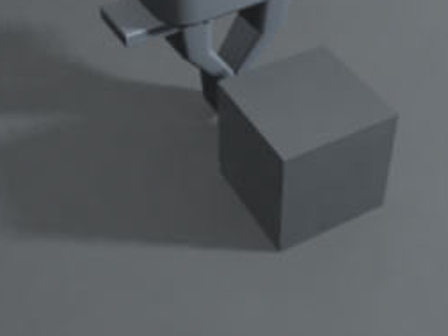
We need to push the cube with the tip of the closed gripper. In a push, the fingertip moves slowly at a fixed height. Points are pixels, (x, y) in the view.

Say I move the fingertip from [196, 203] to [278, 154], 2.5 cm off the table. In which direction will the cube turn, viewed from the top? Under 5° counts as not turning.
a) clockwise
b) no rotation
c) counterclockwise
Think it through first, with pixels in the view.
In the view, it goes mostly right.
The center of mass is at [302, 144].
The push's line passes through the center of mass.
Pushing right, through the center of mass, slides it with almost no turn.
Answer: b
